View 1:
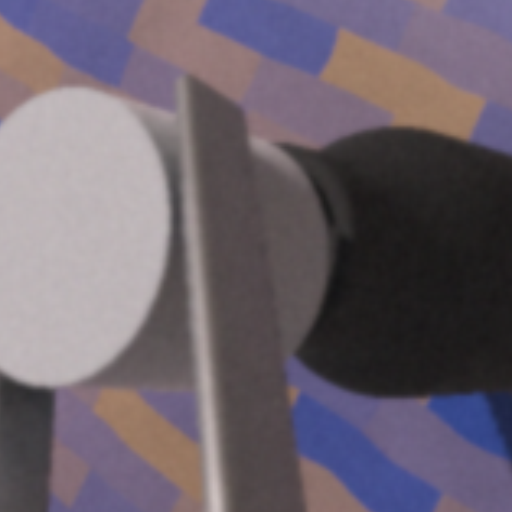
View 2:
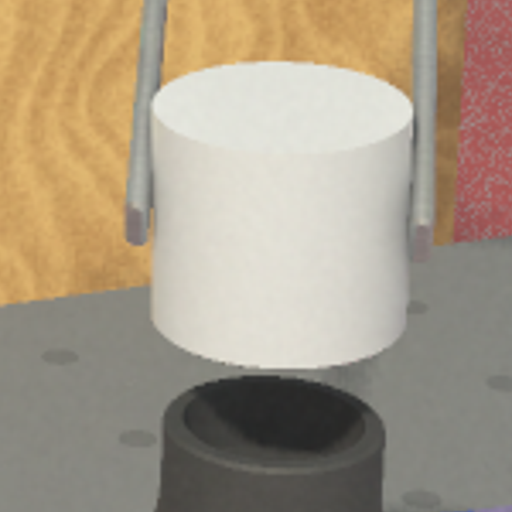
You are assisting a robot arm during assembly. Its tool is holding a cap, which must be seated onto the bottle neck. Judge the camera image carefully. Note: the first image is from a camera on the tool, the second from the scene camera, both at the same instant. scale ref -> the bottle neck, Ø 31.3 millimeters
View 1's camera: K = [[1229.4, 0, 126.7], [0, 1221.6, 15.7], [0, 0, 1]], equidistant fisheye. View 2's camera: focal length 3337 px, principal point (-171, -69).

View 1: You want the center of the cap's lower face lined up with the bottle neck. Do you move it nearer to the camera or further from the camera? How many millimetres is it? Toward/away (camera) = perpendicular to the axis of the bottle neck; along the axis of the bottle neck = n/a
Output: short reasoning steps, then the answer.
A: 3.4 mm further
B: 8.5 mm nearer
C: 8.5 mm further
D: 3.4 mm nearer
View 1: leading end at (218, 263), bottle neck at (263, 245)
View 2: leading end at (278, 316), bottle neck at (273, 420)
Let g be the gap along the axis, d the offset away from view 1's camera, and s the offset downward in view 1
s ≈ 3.2 mm
In view 1 it looks 5.7 mm out along the axis: 0.6 g + 0.8 d - 0.01 s = 5.7
In view 2 it looks 14.6 mm out along the axis: 0.9 g - 0.3 d + 0.3 s = 14.6
Solving: g = 14.0 mm, d = -3.4 mm
Final answer: A
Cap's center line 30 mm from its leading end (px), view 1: (62, 237)
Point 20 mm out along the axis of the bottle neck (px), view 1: (175, 233)
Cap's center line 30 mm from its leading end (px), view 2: (281, 118)
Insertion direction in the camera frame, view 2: [0.00, 0.95, 0.30]
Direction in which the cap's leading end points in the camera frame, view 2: [0.03, 0.95, 0.31]
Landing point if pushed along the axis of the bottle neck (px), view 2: (274, 406)
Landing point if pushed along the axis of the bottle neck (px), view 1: (278, 269)
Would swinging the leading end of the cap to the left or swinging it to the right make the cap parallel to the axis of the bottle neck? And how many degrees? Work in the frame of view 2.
Left, 1°
